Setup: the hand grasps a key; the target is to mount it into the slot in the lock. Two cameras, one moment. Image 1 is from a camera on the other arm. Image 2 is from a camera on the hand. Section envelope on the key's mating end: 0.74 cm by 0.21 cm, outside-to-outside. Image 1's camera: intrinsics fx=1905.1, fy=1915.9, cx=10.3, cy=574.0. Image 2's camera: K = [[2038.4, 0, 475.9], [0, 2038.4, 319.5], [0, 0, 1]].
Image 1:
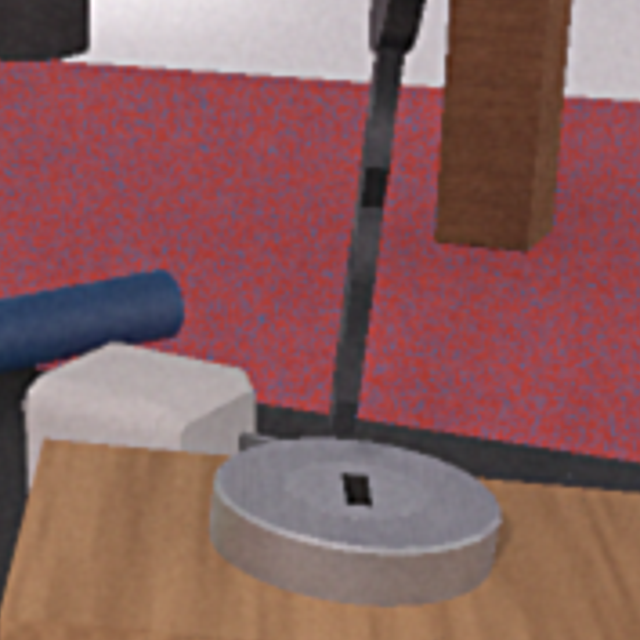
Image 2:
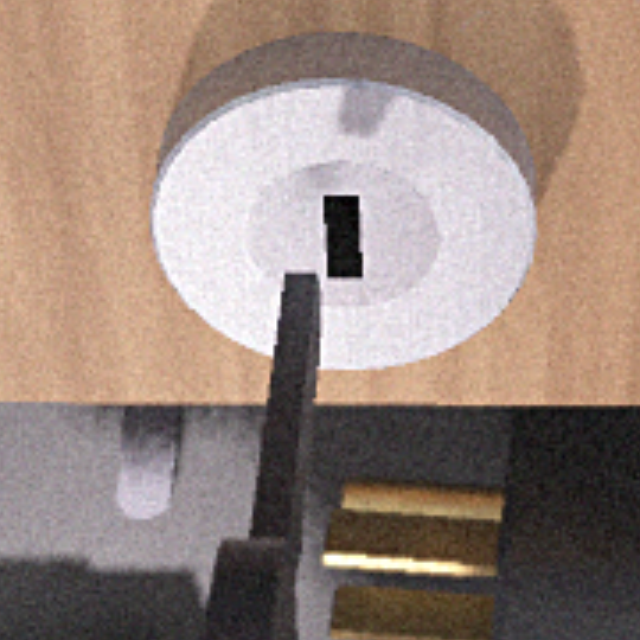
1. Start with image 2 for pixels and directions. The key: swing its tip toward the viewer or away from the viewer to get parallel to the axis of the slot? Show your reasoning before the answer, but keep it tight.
If it were straight, the key would be seen about 43° from end-on
It's seen about 31° from end-on
Its tail end leans 43 - 31 = 12° toward the viewer, so its tip points away from the viewer
So: toward
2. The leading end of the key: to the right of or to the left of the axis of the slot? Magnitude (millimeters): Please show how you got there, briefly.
Tip at (305, 297), slot at (343, 237)
Gap along the axis ≈ 5.8 mm
Pushed straight in, it lands at (310, 240)
Its miss has a component of 32.3 px to the left
Scale that way ≈ 14.46 px/mm
Offset = 32.3 / 14.46 = 2.2 mm
So: 2.2 mm left
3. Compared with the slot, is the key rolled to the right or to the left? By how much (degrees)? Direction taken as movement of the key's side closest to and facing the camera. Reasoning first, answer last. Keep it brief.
Across its tip, its midline runs from (289, 297) to (321, 297)
Matched to the slot, that would run from (289, 297) to (321, 297)
So it's rolled about 0°
So: 0 degrees
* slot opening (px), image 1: (356, 489)
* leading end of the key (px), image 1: (340, 430)
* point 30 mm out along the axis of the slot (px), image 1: (403, 172)
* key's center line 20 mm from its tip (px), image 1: (369, 211)
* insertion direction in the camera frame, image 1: [-0.06, 0.90, 0.43]
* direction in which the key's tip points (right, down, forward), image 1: [-0.09, 0.97, 0.23]
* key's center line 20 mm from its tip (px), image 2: (285, 472)
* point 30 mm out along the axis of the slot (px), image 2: (318, 576)
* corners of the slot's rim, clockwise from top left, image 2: (322, 194), (359, 194), (362, 278), (327, 278)
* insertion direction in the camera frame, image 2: [0.00, -0.69, 0.72]
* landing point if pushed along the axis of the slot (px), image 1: (332, 488)
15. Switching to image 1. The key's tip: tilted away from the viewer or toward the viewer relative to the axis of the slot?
toward
